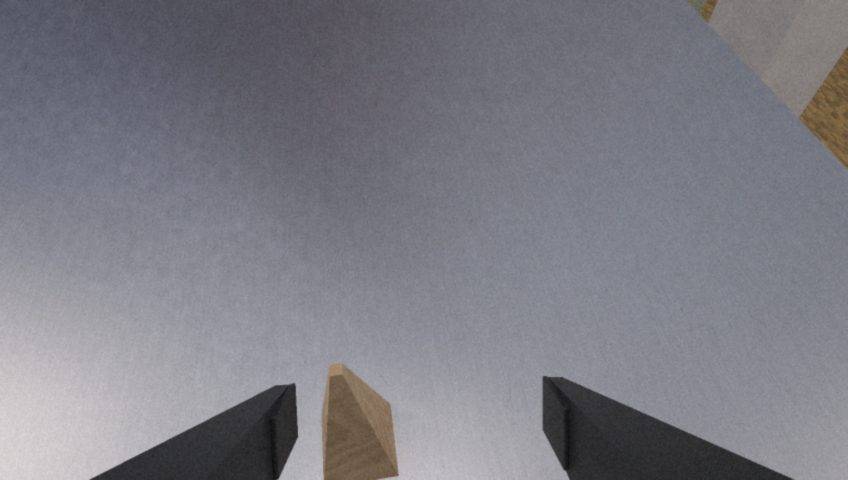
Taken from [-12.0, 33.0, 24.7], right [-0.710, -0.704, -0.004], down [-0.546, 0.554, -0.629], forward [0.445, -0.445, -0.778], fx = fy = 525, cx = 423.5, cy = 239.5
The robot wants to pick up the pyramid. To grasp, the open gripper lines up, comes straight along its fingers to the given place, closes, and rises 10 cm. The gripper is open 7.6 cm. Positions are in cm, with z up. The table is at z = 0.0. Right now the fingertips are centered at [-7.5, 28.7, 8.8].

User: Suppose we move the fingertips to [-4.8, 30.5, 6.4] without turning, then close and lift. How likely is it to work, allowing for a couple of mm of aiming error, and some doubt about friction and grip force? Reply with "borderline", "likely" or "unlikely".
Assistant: borderline

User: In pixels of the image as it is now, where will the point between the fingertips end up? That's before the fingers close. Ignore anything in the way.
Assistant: [329, 413]

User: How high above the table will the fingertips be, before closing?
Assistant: 6.4 cm

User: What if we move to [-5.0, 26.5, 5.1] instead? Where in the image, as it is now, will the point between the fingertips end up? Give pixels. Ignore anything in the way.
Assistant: [415, 361]

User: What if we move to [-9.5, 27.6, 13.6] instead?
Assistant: [510, 353]
